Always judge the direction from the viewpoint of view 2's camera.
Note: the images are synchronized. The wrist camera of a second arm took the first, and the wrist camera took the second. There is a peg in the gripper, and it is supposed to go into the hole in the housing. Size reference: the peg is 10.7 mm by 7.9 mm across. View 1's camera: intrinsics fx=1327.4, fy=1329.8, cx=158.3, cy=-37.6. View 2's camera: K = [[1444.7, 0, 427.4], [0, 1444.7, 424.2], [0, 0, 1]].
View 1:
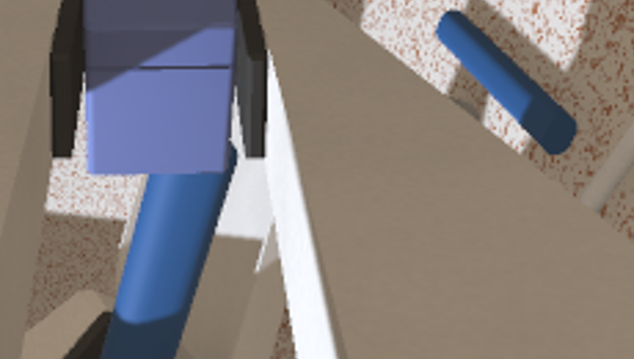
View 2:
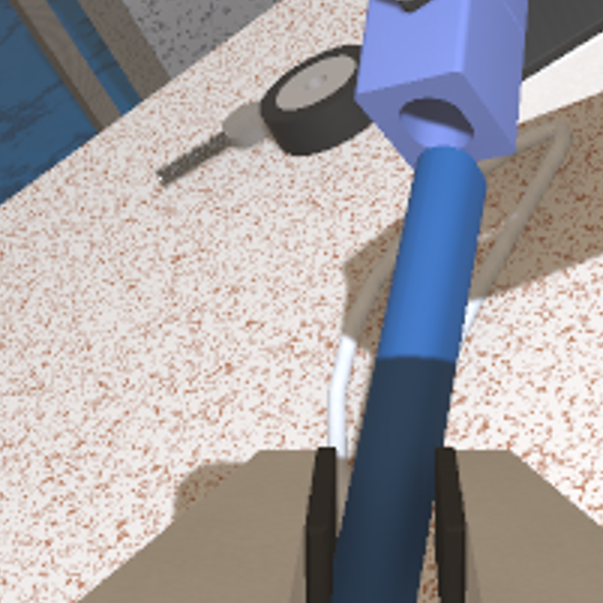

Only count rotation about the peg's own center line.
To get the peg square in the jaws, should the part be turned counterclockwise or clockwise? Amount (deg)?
Clockwise, 26°
